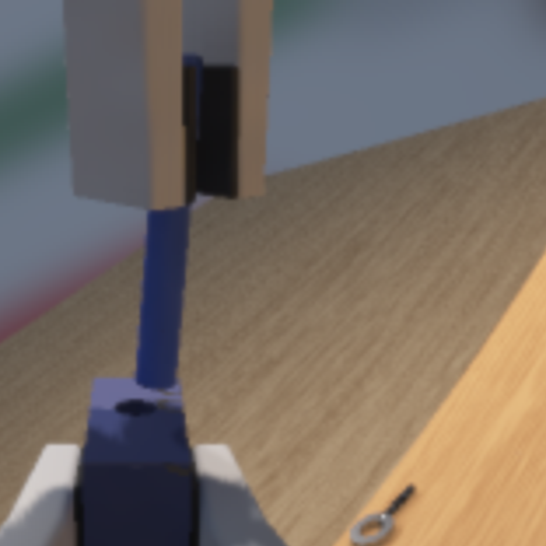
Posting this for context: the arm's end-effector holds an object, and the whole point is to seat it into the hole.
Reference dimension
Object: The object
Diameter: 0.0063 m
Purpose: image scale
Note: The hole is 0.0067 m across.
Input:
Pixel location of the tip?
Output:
(155,383)

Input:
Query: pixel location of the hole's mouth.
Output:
(135,407)

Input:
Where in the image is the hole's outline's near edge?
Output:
(135,415)

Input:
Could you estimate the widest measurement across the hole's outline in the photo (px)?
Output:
44 px

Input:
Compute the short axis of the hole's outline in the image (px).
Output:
16 px

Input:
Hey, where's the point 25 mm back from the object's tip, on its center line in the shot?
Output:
(168,223)

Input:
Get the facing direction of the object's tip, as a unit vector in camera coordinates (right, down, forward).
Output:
[-0.07, 0.99, 0.09]

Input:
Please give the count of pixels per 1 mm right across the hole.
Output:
6.6

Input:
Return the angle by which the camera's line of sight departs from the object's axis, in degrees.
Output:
70 degrees

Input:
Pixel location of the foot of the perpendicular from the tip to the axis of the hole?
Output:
(135,385)

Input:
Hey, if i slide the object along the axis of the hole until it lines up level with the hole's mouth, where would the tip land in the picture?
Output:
(155,405)

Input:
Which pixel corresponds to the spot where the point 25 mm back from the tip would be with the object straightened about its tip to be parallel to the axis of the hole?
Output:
(156,223)

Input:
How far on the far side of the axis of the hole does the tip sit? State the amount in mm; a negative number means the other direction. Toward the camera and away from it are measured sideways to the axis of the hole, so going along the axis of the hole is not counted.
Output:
1.0

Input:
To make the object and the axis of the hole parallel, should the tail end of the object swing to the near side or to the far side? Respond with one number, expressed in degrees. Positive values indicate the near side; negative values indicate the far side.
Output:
1

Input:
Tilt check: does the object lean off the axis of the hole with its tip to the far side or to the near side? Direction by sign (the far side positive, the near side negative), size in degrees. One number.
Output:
-1

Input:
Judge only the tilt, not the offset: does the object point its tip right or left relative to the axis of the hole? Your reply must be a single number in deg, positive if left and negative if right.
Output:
4

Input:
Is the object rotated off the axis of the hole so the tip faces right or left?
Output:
left

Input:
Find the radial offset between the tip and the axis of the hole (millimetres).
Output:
3.2 mm
